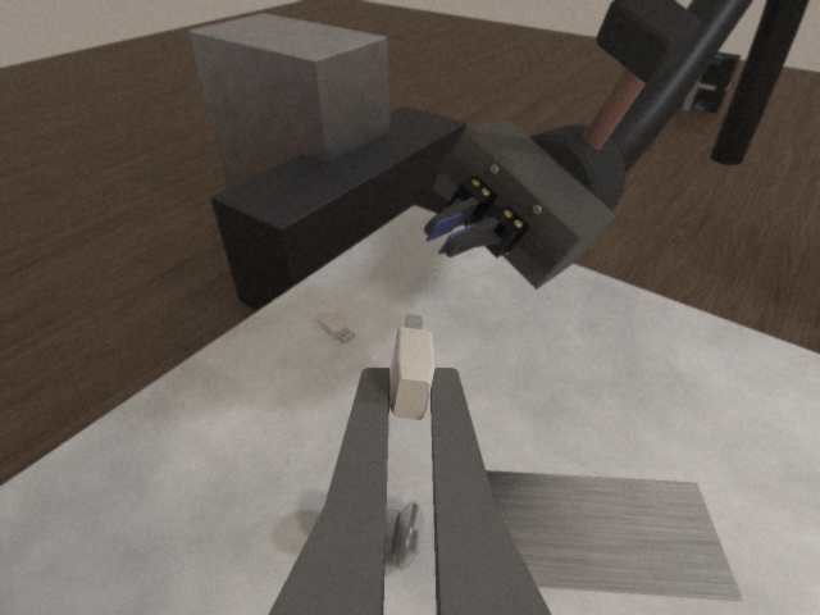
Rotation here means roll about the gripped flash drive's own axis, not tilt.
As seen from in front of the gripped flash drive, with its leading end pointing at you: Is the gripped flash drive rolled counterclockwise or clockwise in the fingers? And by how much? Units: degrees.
9° counterclockwise

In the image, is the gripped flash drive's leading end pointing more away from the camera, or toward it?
Away

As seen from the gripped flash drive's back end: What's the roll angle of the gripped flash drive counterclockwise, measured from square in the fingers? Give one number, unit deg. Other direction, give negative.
-9

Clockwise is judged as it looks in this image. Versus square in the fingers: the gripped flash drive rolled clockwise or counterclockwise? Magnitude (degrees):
9° clockwise

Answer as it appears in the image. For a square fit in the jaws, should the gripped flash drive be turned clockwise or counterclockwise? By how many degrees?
9° counterclockwise
